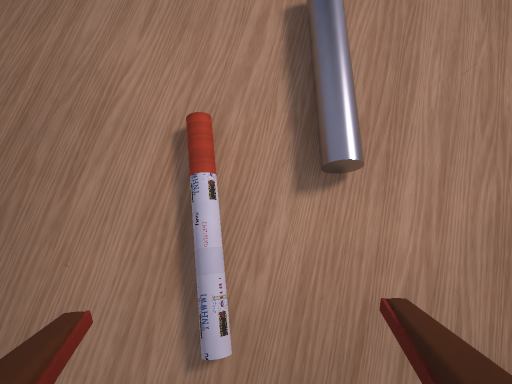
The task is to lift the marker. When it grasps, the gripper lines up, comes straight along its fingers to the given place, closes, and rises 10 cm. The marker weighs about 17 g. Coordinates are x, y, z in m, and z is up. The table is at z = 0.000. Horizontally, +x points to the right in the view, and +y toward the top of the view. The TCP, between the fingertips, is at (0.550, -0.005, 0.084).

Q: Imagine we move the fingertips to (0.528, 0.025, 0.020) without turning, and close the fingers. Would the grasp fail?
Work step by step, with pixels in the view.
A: Open fingertips: (120, 240) and (286, 234)
Their height above the table: 0.020 m
Way in: clear.
Between the pads: nothing. They close 0.003 m short of it.
Answer: Yes
